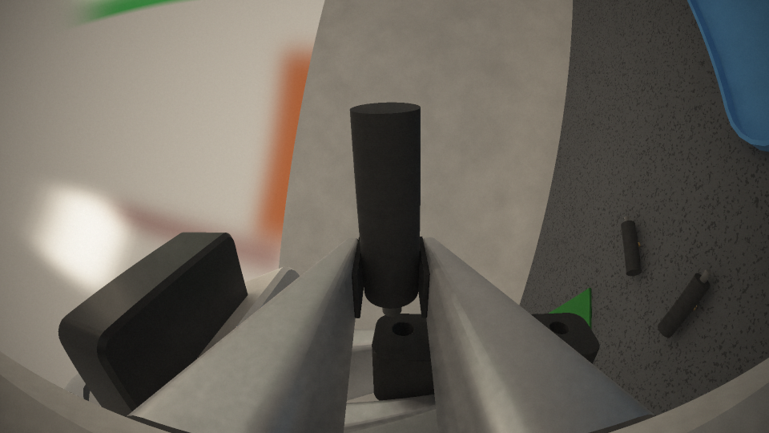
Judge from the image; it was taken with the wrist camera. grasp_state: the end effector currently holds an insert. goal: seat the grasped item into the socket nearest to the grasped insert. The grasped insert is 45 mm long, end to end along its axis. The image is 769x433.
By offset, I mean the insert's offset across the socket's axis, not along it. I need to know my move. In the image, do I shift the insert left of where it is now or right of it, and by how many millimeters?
Right of it, 3 mm
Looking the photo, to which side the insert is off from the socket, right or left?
Left
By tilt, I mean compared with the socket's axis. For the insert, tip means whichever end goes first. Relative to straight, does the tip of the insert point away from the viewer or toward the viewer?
away
